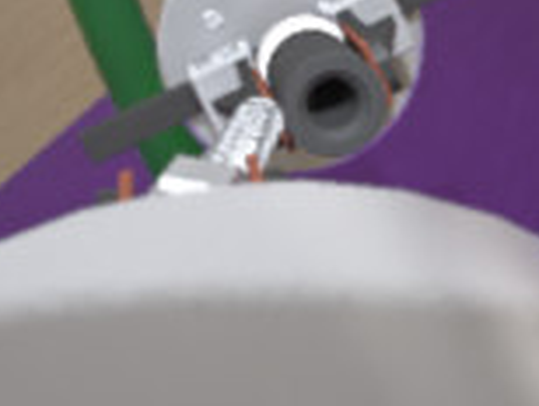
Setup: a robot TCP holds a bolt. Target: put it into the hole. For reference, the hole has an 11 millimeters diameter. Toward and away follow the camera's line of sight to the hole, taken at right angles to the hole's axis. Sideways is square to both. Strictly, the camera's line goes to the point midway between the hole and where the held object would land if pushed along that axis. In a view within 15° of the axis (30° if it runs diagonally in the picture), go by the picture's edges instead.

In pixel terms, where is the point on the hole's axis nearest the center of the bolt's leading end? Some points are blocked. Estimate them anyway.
(338, 111)
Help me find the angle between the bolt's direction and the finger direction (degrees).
20 degrees
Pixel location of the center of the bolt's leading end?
(259, 120)
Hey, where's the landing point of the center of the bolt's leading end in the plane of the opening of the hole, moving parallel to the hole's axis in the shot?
(258, 115)
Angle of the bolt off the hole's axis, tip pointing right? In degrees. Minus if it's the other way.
15
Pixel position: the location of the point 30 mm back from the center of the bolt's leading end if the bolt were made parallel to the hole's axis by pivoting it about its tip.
(277, 174)
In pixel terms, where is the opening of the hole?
(334, 106)
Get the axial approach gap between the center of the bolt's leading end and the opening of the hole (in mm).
3.7 mm
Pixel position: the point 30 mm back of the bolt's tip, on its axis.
(226, 177)
